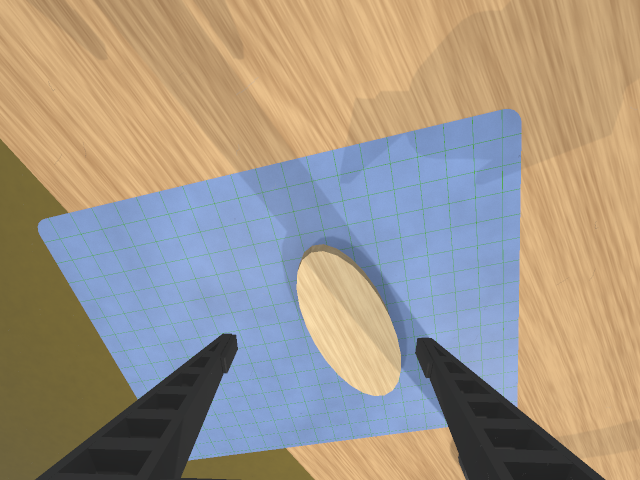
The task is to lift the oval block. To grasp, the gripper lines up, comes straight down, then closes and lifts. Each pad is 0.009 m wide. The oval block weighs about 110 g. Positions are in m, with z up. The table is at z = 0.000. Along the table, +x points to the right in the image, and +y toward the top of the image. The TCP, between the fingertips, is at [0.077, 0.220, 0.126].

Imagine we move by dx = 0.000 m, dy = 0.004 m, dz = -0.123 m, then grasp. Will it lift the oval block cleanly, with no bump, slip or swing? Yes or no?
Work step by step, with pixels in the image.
Open fingertips: [278, 245] and [374, 246]
Their height above the table: 0.003 m
Way in: clear.
The fingers overlap it by 0.015 m from their tips.
They meet a corner or a slope.
That's too steep for friction to hold.
Answer: No

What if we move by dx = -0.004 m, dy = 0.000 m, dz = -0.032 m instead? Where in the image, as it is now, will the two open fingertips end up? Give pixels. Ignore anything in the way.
[247, 304] and [392, 307]

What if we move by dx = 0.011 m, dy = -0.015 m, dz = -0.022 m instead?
[269, 337] and [419, 340]
